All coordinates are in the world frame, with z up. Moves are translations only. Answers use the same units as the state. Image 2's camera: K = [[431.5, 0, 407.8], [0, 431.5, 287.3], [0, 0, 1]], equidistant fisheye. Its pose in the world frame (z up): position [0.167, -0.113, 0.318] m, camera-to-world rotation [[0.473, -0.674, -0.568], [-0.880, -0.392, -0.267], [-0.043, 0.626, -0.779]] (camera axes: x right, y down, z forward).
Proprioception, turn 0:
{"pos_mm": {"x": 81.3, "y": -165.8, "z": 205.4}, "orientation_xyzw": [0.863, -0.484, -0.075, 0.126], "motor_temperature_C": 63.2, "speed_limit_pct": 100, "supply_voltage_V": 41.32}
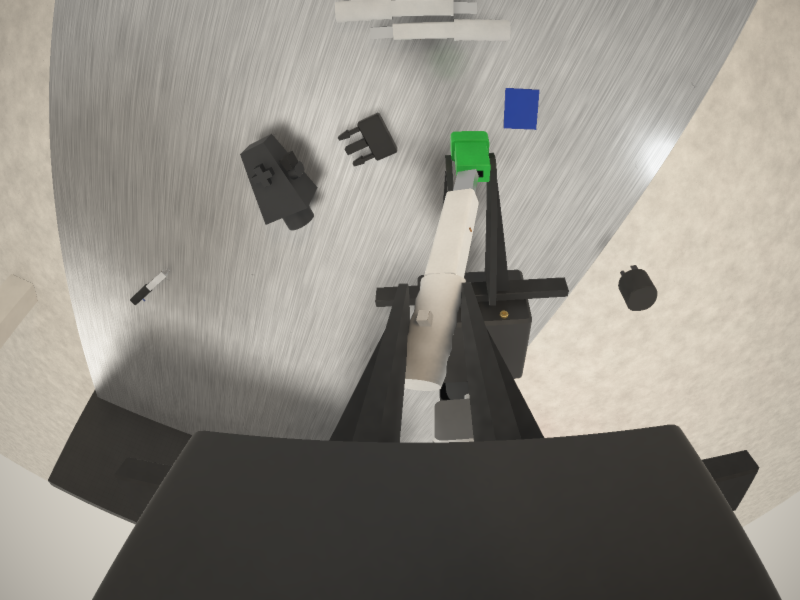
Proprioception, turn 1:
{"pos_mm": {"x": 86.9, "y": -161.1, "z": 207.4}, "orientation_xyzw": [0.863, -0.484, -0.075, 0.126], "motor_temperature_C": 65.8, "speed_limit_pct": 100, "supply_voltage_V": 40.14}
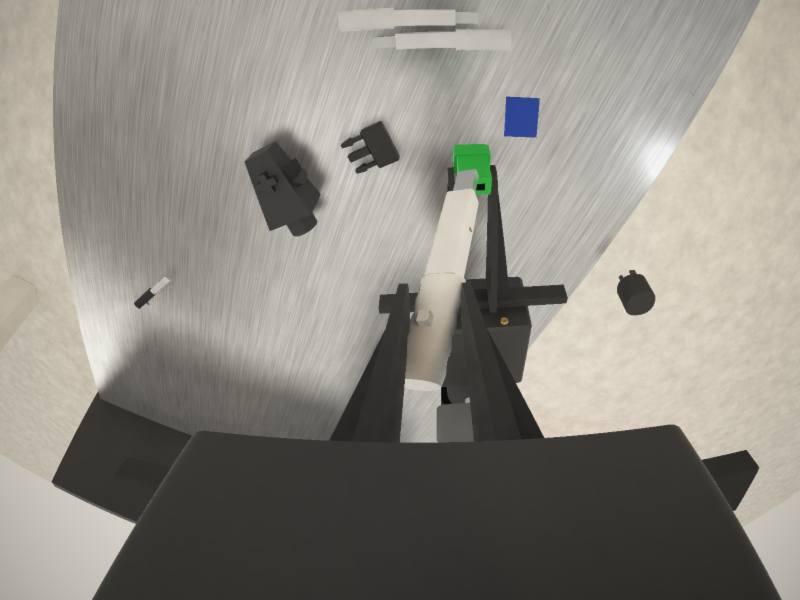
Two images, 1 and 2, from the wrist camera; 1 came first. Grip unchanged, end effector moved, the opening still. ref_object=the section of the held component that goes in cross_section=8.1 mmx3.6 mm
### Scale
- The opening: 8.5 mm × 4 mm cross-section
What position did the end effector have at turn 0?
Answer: {"x": 81.3, "y": -165.8, "z": 205.4}
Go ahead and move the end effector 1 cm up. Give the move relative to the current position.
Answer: {"x": 0.0, "y": 0.0, "z": 10.0}
